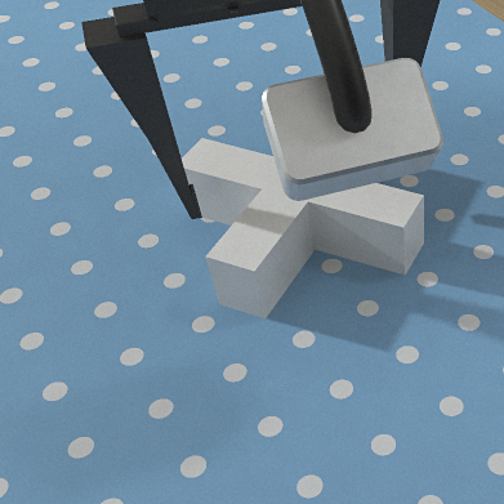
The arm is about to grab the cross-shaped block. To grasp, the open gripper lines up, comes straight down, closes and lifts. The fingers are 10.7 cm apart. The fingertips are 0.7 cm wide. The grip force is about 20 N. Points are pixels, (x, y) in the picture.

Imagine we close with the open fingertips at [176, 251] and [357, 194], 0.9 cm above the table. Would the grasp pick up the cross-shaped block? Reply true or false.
true
